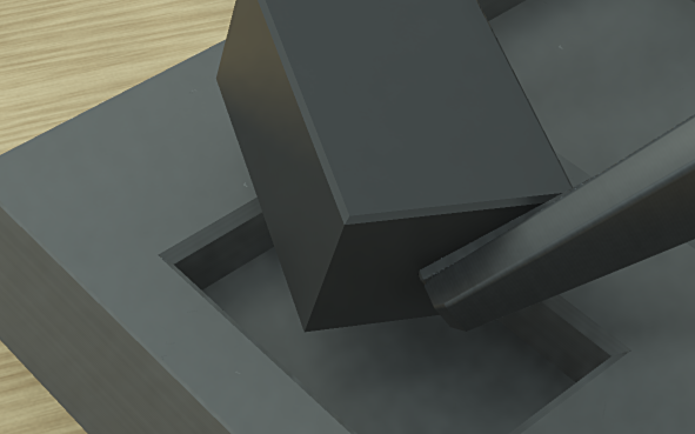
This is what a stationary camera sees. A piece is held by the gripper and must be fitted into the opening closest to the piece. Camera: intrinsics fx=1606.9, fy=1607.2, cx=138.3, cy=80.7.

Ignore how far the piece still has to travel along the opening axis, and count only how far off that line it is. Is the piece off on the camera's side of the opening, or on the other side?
the other side
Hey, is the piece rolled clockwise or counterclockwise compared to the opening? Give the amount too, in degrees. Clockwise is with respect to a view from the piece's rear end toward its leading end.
25 degrees clockwise
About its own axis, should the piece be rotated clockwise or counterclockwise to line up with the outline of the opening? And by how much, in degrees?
25 degrees counterclockwise
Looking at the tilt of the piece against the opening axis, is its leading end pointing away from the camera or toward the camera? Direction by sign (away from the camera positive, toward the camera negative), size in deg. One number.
5
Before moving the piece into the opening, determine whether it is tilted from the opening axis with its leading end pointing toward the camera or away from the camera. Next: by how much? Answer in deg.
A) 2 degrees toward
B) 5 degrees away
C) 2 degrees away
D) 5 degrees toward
B
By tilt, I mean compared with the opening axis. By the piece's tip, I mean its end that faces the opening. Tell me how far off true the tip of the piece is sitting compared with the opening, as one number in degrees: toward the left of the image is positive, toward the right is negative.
8°
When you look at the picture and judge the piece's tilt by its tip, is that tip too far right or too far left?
The tip is too far left.
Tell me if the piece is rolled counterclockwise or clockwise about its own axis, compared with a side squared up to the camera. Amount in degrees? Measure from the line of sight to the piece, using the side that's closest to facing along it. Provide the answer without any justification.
34 degrees counterclockwise
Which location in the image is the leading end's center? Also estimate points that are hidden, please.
[360, 189]
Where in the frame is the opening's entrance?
[387, 301]
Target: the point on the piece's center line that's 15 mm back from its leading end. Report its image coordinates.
[382, 132]
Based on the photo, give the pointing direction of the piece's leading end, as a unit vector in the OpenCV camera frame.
[-0.13, 0.67, 0.73]
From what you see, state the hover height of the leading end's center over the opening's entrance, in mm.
12
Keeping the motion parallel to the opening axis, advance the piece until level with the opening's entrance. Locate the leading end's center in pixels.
[354, 236]
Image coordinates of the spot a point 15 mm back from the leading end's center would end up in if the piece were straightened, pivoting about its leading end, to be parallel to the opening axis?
[369, 124]
